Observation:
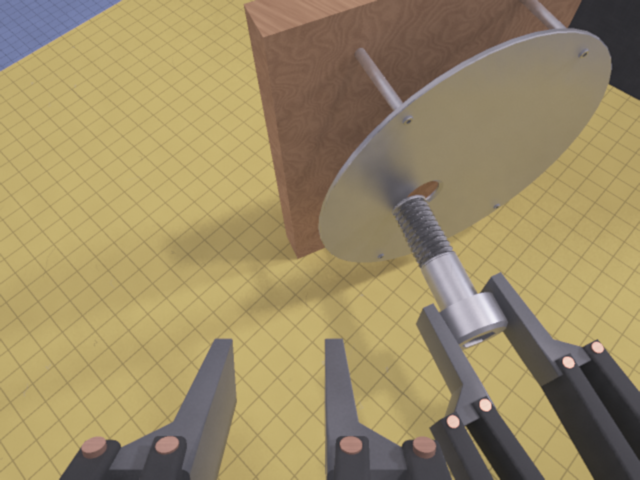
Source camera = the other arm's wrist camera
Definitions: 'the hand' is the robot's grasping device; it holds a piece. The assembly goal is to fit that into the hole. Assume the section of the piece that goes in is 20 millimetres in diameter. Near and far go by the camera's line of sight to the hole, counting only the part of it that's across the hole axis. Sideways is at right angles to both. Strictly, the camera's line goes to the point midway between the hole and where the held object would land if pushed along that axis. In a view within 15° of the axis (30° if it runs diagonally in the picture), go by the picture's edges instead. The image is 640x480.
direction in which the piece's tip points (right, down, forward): [-0.34, -0.83, 0.44]
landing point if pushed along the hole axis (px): (406, 202)
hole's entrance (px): (423, 195)
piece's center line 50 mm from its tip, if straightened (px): (458, 283)
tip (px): (408, 205)
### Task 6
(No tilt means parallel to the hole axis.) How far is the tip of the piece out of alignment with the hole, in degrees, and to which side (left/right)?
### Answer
5 degrees, right
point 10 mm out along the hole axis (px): (433, 209)
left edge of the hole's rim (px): (407, 205)
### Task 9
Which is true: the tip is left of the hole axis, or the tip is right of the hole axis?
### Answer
left
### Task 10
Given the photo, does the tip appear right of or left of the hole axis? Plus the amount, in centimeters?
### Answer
left, 0.96 cm
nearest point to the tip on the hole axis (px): (425, 198)
